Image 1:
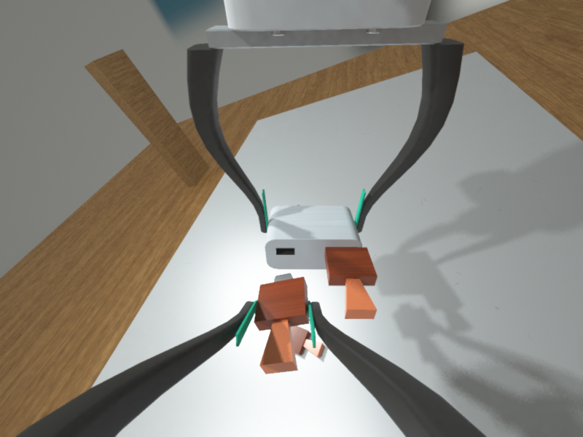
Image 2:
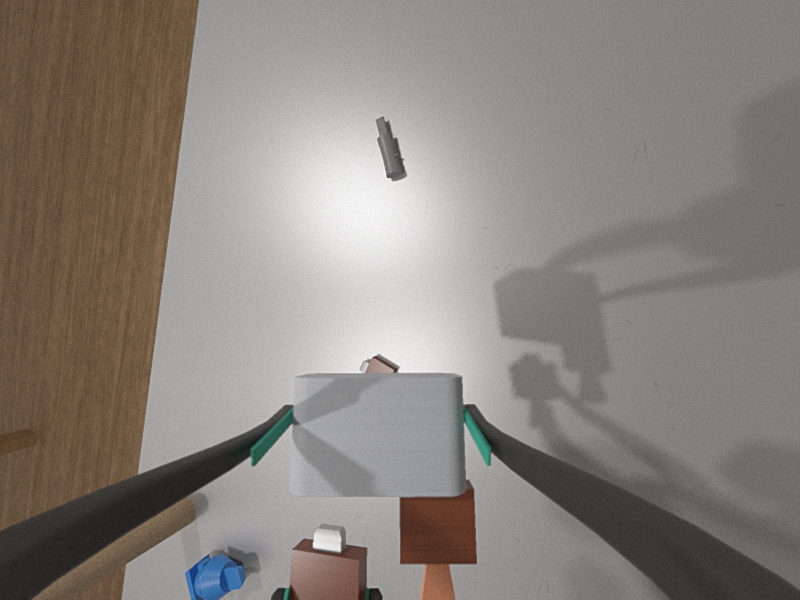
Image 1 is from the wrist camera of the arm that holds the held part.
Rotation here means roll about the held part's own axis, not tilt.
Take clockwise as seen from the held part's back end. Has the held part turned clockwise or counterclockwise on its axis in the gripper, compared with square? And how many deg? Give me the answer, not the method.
15° counterclockwise

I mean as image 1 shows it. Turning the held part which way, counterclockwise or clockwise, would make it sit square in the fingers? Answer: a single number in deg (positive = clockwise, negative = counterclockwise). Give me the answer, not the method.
15

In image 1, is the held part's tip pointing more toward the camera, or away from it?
Away
